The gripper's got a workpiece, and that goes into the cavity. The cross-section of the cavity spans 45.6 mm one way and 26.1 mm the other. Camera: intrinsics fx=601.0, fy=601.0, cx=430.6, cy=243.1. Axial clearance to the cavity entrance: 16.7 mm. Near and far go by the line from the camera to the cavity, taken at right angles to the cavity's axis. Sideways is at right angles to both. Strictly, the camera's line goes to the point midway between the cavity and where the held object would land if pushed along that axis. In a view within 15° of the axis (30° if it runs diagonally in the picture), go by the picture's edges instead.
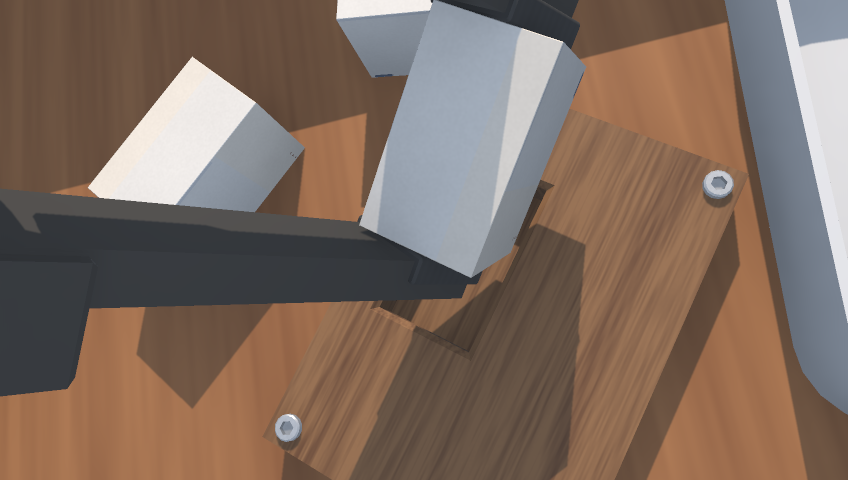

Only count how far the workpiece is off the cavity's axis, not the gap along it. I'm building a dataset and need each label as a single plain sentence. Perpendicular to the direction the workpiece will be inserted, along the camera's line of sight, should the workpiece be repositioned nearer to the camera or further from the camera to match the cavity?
It should be repositioned nearer to the camera.
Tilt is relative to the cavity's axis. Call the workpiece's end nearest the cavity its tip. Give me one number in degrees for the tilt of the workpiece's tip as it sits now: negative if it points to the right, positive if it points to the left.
-17°
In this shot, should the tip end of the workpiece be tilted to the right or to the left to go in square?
It should be tilted to the left.
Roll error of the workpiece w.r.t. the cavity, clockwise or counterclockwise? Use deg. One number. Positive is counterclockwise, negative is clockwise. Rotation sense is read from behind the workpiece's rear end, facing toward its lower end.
0
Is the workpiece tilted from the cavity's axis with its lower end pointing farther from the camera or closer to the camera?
Farther
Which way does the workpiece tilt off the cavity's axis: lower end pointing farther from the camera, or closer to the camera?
Farther
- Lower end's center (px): (496, 144)
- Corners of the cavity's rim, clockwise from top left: (455, 151), (546, 188), (467, 352), (377, 306)
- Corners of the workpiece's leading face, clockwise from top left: (482, 31), (586, 66), (510, 252), (418, 211)
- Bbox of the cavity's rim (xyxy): [377, 151, 546, 352]
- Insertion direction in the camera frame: [0.20, 0.22, 0.96]
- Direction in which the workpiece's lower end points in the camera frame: [0.36, -0.14, 0.92]
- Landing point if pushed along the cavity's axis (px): (503, 168)
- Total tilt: 22°
